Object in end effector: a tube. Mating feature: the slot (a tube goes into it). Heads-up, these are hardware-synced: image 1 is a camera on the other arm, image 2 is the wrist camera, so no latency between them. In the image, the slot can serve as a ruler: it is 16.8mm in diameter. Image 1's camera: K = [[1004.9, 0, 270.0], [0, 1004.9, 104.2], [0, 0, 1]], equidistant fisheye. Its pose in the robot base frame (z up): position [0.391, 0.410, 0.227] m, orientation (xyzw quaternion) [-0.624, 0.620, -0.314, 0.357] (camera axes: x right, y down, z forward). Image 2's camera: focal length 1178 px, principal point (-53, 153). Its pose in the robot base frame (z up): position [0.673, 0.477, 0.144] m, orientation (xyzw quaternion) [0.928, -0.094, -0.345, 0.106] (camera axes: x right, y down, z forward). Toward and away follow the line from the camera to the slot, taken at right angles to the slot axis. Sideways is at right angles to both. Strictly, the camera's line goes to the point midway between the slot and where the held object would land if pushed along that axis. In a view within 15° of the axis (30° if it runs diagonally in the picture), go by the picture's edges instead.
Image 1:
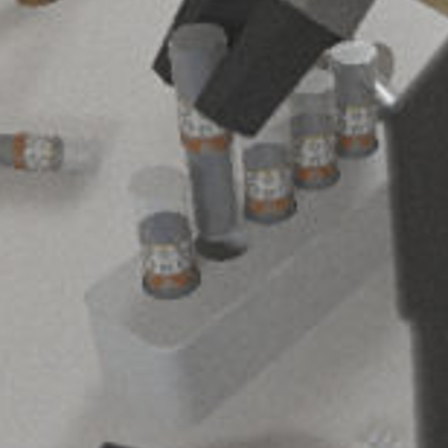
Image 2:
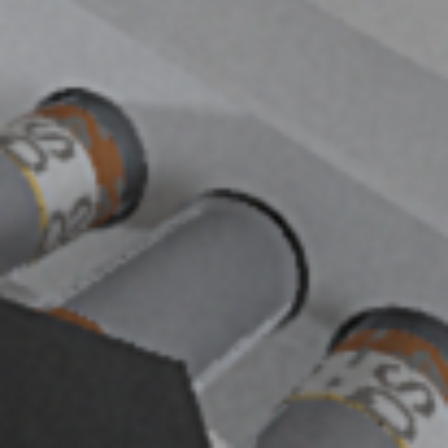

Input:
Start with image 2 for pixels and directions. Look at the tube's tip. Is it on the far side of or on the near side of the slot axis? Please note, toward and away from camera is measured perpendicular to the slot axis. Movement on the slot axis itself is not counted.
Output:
Near side
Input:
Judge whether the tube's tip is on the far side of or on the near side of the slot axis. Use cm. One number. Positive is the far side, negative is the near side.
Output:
-0.3
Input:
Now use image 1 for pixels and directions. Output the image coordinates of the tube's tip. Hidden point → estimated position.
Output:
(216, 226)
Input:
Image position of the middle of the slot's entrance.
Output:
(222, 242)
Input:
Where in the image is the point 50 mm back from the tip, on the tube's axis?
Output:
(201, 81)
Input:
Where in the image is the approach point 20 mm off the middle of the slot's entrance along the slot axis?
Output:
(216, 188)
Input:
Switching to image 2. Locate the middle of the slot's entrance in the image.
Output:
(233, 265)
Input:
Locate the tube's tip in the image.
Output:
(234, 262)
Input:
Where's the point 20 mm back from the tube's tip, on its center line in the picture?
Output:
(137, 336)
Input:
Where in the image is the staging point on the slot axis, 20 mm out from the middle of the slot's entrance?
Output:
(140, 335)
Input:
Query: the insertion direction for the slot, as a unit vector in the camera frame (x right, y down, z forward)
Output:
[0.62, -0.26, 0.74]
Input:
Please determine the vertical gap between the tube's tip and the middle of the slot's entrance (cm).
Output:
0.4 cm
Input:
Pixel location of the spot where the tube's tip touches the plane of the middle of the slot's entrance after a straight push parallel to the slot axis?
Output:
(250, 250)
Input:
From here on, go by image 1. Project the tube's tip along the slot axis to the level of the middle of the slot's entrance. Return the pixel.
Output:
(217, 236)
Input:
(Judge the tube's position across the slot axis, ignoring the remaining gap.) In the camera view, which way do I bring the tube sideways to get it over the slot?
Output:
To the right
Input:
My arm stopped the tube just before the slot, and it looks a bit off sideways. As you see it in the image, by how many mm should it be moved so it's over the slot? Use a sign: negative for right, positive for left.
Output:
-1 mm
